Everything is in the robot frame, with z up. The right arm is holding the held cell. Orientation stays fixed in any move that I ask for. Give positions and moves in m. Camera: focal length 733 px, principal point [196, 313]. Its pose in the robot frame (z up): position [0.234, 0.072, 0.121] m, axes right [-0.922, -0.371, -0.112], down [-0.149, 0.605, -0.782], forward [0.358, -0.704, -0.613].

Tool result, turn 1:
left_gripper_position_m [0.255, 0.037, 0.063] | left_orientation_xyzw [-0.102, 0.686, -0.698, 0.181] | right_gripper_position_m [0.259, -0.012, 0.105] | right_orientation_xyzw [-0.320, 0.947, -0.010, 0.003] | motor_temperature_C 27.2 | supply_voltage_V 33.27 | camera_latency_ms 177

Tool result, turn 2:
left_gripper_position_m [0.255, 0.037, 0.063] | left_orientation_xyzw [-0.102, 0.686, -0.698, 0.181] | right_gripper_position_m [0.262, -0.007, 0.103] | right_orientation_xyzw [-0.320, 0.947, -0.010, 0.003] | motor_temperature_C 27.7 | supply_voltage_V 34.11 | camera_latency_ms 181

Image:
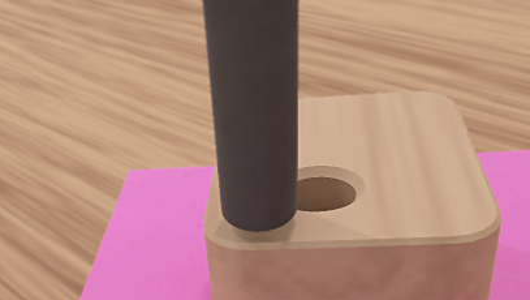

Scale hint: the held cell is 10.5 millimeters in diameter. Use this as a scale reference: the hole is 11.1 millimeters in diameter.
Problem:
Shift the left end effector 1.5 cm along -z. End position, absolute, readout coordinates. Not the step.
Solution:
[0.255, 0.037, 0.048]
